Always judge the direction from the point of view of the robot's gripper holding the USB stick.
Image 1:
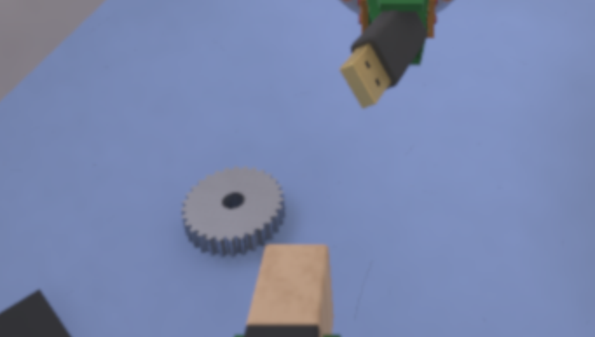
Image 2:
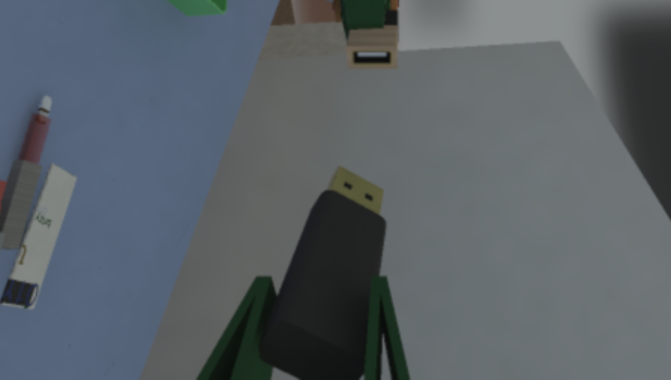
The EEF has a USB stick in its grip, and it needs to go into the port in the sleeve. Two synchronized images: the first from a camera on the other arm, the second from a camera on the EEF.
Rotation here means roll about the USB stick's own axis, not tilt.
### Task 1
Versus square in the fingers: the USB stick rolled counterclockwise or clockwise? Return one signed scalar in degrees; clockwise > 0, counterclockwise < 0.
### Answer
31
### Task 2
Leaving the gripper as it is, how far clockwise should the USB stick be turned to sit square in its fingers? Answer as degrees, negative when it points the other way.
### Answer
-31
